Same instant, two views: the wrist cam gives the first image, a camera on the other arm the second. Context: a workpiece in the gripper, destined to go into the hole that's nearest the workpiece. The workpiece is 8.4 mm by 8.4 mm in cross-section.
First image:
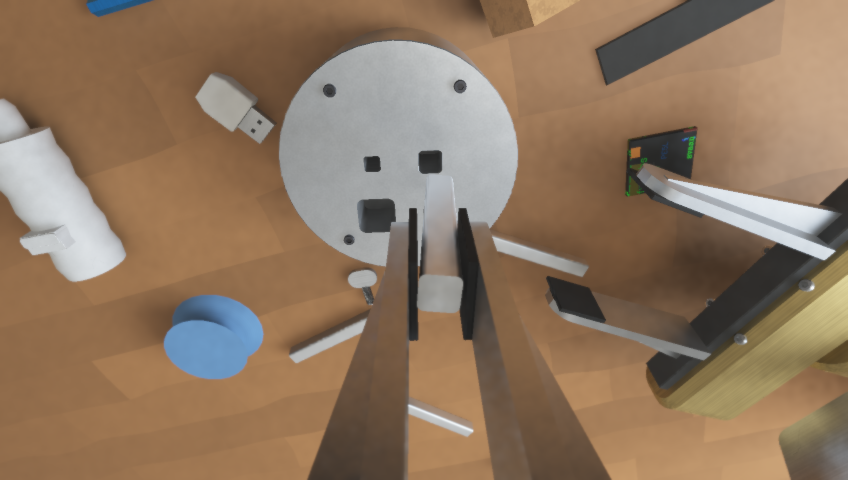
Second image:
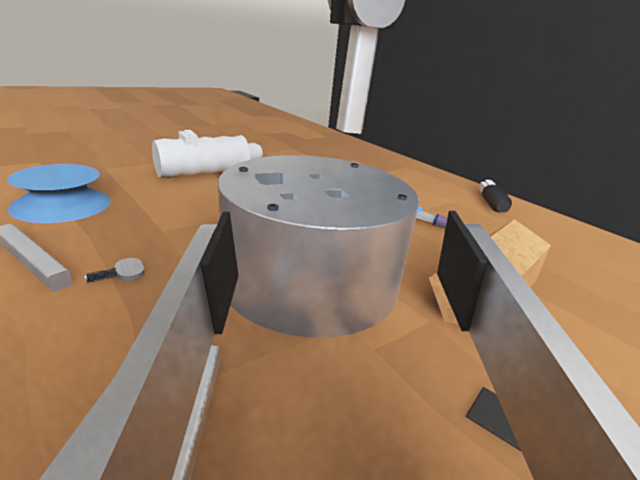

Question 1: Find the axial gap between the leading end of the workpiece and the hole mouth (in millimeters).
27
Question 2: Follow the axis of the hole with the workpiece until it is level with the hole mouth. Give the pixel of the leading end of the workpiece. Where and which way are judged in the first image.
(434, 158)
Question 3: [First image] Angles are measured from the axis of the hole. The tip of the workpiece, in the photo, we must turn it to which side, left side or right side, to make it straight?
left
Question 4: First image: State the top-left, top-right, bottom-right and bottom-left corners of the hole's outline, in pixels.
(418, 151), (442, 150), (442, 172), (419, 173)
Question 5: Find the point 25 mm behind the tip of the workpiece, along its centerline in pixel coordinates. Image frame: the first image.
(439, 219)
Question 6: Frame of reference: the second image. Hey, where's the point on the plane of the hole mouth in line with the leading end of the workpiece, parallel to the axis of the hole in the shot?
(340, 194)
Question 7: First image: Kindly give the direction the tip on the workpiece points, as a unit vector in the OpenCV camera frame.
[0.03, -0.45, 0.89]
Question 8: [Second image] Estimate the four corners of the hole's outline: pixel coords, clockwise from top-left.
(322, 190), (340, 189), (350, 196), (331, 197)
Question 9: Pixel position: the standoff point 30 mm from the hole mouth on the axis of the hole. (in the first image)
(434, 195)
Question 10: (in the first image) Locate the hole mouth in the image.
(430, 162)
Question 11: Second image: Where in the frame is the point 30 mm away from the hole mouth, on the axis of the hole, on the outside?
(345, 122)
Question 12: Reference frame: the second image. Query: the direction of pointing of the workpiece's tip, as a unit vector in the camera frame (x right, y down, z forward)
[-0.14, 0.91, 0.39]
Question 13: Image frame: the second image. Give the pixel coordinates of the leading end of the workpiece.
(348, 130)
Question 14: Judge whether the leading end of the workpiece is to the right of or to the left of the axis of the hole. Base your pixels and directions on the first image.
right
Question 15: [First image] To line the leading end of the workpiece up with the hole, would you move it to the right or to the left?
left
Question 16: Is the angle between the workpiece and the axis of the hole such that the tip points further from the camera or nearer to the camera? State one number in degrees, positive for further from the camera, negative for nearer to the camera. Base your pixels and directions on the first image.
4
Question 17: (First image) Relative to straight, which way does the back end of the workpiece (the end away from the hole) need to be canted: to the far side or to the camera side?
Far side
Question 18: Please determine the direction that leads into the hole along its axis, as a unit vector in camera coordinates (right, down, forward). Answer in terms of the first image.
[-0.03, -0.50, 0.86]
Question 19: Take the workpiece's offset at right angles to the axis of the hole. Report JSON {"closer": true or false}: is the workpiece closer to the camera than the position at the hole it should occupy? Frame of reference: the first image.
{"closer": true}
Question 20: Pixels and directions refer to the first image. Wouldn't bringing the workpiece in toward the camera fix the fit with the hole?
No
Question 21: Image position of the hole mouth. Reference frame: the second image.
(336, 193)
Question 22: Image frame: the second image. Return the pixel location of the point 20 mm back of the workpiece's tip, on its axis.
(357, 76)
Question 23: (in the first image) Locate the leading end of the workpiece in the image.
(438, 187)
